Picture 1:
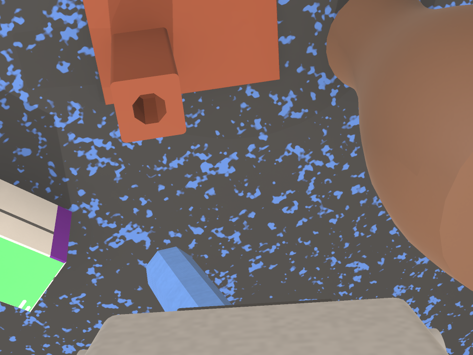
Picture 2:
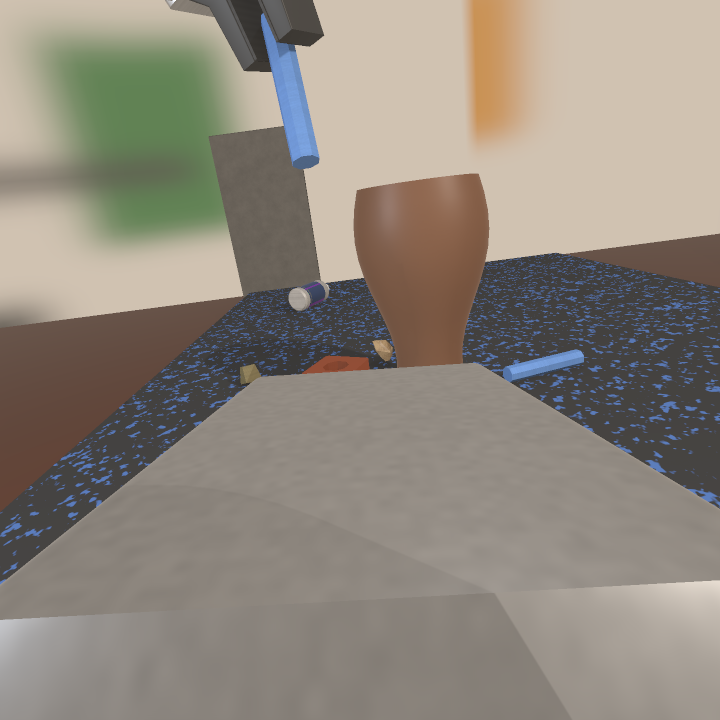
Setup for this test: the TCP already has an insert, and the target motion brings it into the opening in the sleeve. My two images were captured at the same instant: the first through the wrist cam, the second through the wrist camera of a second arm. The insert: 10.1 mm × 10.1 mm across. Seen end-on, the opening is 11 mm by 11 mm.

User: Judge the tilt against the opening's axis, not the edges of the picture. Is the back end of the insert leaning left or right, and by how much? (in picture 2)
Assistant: Left, 4°
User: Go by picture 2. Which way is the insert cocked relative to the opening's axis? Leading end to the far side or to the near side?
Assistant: Near side
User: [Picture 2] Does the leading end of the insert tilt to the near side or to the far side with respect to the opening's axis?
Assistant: Near side
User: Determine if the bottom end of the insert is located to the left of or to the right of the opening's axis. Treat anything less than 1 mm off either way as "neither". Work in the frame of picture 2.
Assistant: neither
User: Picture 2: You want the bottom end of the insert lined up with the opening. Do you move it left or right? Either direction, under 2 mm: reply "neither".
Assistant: neither
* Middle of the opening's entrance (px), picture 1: (149, 109)
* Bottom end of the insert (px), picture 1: (169, 269)
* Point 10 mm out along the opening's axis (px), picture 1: (151, 121)
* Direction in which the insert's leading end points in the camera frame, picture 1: [-0.39, -0.25, 0.89]
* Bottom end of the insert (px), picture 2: (306, 162)
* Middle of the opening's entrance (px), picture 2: (335, 365)
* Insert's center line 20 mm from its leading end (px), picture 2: (294, 110)
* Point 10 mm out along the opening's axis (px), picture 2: (332, 344)
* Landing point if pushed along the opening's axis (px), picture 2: (337, 365)
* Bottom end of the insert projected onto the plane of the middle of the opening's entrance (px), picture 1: (150, 110)
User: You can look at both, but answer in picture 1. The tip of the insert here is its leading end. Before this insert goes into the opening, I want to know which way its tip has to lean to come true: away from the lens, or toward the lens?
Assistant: Toward the lens
